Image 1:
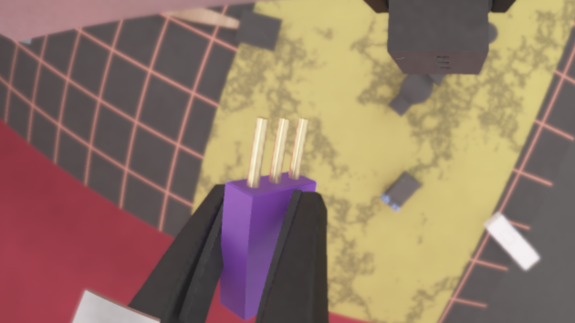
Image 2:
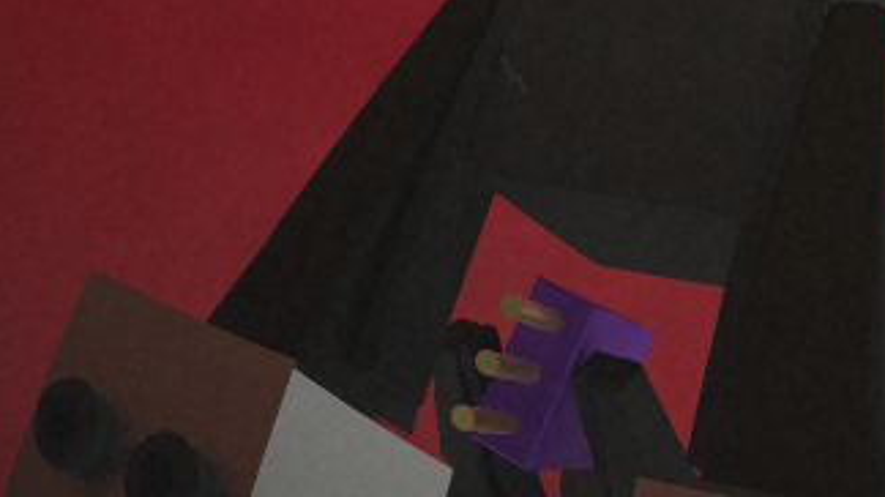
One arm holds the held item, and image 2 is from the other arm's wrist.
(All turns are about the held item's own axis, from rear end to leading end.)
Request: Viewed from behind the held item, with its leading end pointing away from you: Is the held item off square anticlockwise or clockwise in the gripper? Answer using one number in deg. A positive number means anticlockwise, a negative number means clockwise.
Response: 16

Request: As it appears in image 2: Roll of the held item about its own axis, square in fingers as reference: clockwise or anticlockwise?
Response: Clockwise
